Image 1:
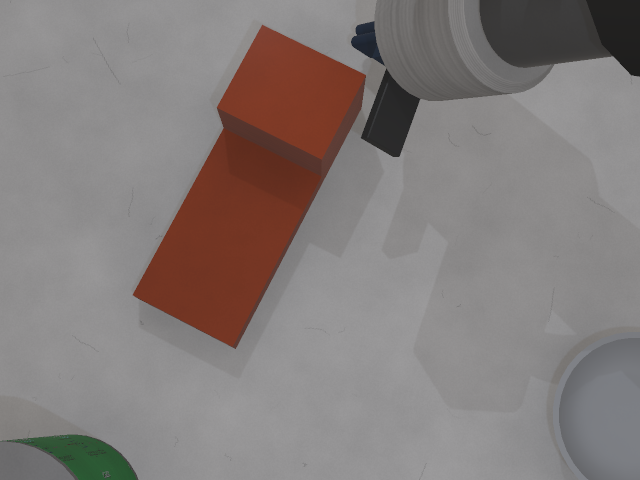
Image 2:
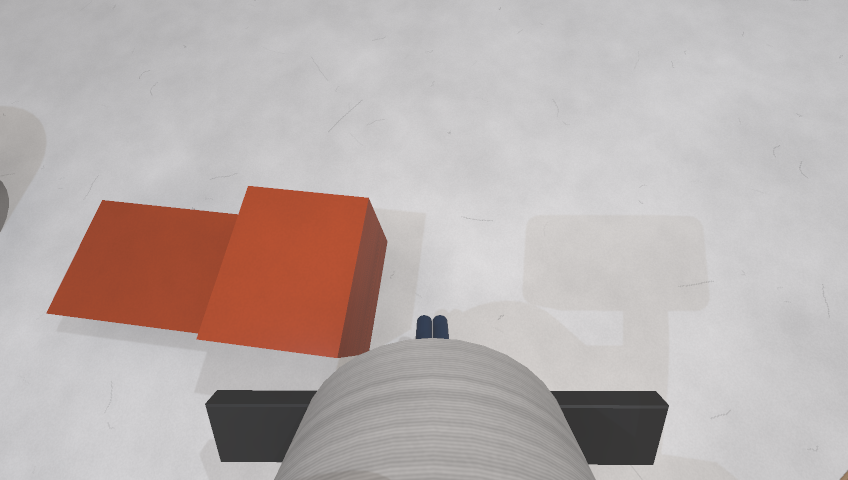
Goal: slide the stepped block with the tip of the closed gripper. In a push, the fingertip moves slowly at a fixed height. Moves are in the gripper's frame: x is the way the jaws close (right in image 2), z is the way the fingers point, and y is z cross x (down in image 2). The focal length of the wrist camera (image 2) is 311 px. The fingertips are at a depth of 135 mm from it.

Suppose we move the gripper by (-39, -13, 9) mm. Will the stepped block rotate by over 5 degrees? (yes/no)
no

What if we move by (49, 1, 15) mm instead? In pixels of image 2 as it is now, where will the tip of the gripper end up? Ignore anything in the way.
(535, 315)

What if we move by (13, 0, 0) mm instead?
(461, 332)
